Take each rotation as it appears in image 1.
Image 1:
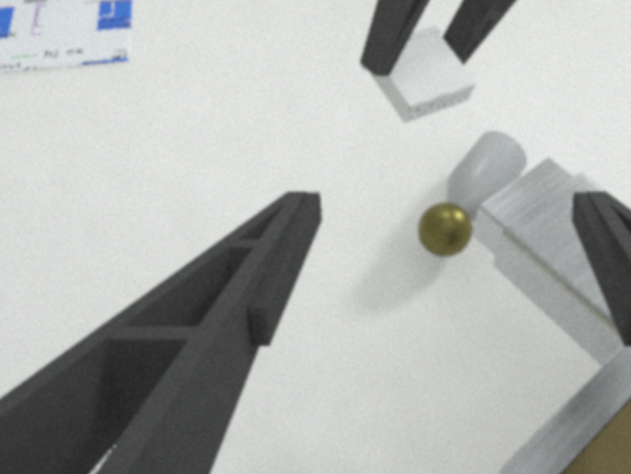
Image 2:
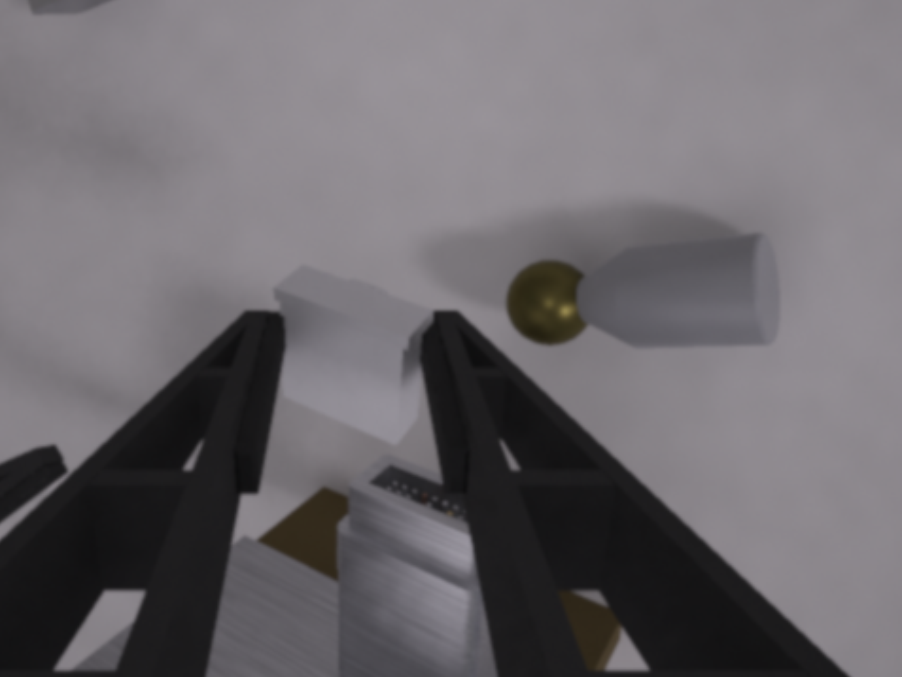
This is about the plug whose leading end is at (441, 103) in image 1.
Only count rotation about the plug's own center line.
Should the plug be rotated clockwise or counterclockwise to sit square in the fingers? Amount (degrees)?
Clockwise, 31.1 degrees

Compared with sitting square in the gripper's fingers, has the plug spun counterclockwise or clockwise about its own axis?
Counterclockwise

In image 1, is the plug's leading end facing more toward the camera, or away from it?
Toward
